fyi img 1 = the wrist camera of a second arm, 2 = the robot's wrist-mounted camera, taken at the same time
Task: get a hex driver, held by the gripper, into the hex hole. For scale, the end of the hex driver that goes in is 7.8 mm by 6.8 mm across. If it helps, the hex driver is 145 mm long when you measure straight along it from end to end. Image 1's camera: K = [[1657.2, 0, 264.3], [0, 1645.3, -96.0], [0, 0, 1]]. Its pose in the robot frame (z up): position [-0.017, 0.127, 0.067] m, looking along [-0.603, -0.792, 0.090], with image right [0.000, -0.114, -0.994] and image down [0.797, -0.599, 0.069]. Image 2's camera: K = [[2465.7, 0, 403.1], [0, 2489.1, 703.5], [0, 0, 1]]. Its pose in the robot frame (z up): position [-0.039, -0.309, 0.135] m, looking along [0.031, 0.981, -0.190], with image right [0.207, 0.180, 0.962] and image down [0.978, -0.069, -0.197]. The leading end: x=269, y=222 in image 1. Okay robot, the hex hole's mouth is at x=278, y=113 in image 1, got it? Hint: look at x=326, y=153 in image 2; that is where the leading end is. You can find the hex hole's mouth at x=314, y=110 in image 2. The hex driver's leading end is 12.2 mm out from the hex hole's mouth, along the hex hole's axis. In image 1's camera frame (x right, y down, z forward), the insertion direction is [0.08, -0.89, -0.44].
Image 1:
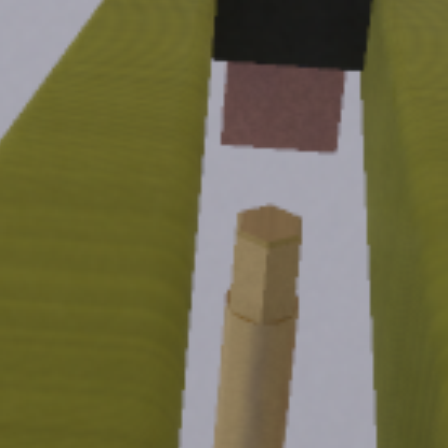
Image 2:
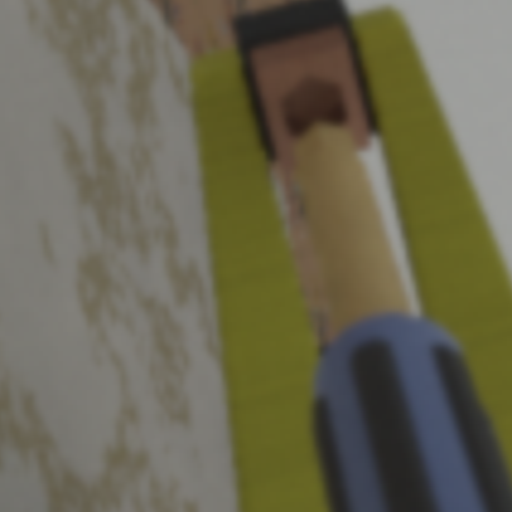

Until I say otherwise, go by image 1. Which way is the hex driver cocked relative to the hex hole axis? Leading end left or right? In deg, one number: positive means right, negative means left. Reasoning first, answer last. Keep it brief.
Leading end at x=269, y=222
30 mm back along its center line: x=248, y=446
If it were straight, that would be at x=247, y=438
The difference has a component of 1.6 px right
At about 9.01 px/mm, that's 1.6 / 9.01 = 0.2 mm
Its back end leans asin(0.2 / 30) = 0° that way
Final answer: 0

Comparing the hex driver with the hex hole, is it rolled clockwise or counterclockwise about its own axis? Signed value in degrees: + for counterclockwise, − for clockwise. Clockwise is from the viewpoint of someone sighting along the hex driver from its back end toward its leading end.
2
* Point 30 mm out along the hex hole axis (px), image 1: x=256, y=342
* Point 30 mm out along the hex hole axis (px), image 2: x=335, y=179
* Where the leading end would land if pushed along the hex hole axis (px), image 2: x=317, y=126
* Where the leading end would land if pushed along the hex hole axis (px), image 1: x=279, y=124

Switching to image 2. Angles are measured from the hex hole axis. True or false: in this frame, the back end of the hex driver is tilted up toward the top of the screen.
False

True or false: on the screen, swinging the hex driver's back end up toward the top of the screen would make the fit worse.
False
